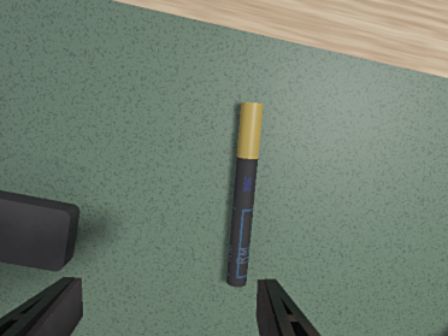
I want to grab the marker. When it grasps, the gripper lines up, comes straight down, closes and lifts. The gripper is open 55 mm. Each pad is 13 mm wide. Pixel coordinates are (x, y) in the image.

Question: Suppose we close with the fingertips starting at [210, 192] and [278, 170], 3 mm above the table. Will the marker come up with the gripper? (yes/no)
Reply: yes
